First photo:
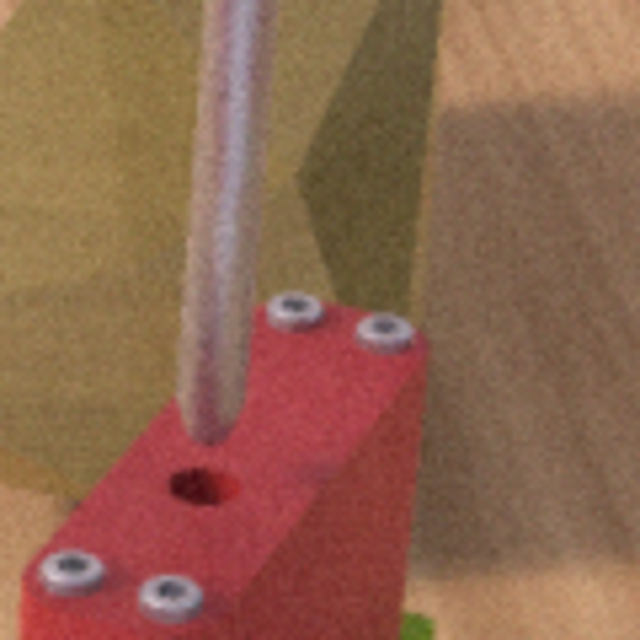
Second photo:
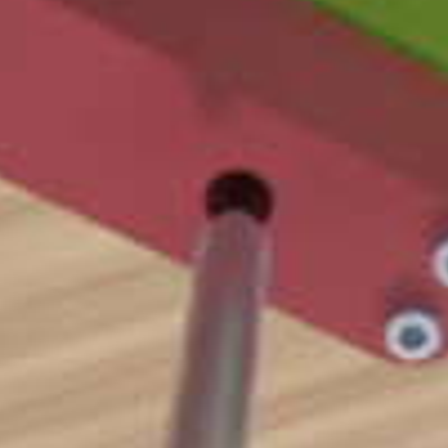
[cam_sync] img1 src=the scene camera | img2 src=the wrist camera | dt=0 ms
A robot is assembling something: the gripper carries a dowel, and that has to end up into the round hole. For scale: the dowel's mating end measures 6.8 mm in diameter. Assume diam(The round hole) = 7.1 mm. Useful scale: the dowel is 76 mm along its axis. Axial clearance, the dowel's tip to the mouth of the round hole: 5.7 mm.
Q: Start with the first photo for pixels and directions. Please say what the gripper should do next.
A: It's lined up and straight, so guide it straight in.
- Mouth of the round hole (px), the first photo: (203, 486)
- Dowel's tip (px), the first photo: (208, 435)
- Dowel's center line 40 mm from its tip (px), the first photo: (238, 51)
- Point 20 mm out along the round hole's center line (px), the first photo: (218, 300)
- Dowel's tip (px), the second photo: (236, 227)
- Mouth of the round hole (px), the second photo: (238, 201)
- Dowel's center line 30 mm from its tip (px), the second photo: (212, 401)
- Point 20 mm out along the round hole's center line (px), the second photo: (224, 302)
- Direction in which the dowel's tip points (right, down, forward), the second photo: [0.02, -0.43, 0.90]
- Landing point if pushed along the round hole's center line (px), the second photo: (240, 201)
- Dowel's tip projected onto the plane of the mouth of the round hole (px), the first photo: (204, 487)
